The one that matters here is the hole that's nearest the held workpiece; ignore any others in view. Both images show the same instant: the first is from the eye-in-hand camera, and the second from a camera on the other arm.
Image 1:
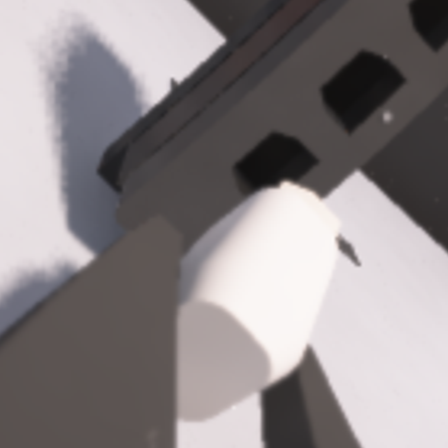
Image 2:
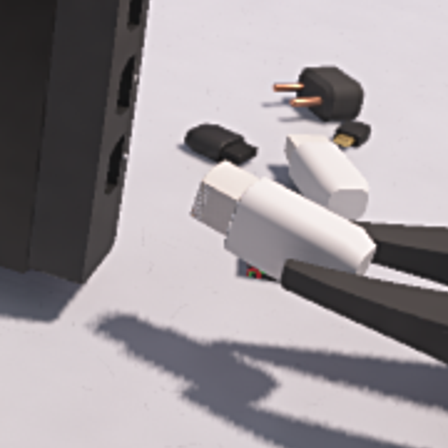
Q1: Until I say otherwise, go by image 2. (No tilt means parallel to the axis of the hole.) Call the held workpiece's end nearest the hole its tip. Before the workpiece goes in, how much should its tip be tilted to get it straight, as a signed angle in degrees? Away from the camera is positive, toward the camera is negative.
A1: -11°

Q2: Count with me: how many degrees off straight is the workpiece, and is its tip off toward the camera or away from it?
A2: 11 degrees, away from the camera.

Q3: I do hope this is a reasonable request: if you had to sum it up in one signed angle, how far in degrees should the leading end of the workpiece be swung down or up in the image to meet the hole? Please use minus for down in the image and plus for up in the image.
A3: -14°
